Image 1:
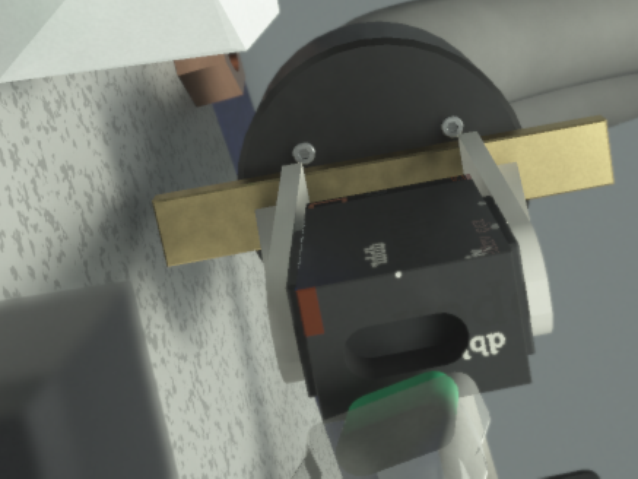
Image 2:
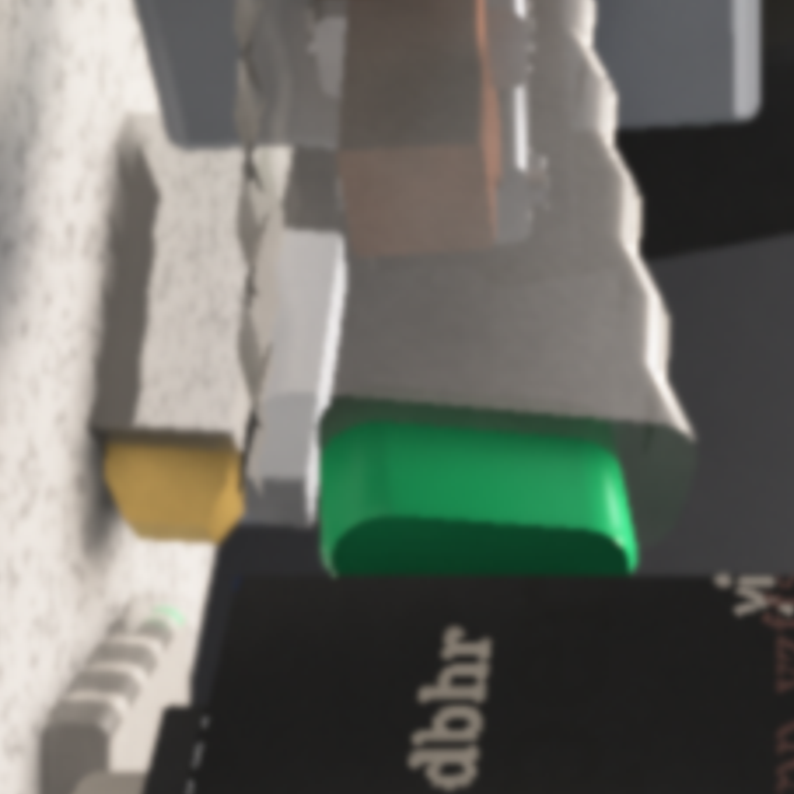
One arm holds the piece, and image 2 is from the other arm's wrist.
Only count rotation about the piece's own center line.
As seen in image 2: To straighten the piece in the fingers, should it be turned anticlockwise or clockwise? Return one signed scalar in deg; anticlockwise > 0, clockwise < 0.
15

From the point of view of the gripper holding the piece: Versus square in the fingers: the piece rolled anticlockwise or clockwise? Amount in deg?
15 degrees anticlockwise

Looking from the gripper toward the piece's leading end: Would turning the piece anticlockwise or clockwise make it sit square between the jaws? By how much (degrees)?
15 degrees clockwise

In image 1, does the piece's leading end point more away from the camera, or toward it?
away

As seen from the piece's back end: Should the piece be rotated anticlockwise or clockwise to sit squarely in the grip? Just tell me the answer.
clockwise
